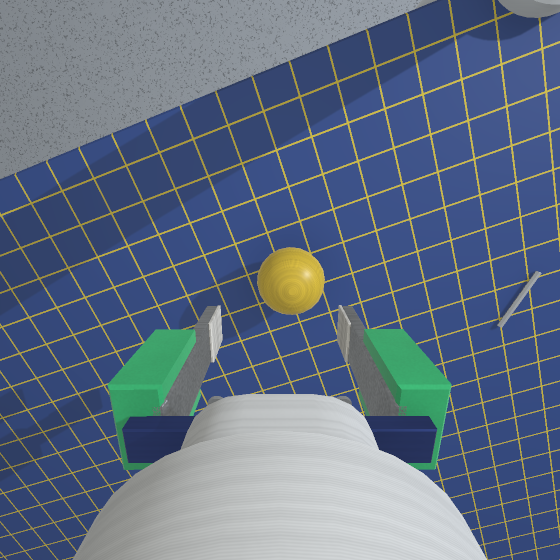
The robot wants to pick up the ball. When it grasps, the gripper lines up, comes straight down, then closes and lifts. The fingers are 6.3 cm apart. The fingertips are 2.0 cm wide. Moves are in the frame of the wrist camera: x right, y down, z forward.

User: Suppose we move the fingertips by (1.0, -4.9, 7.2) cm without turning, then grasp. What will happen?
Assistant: It slips out as the fingers close.
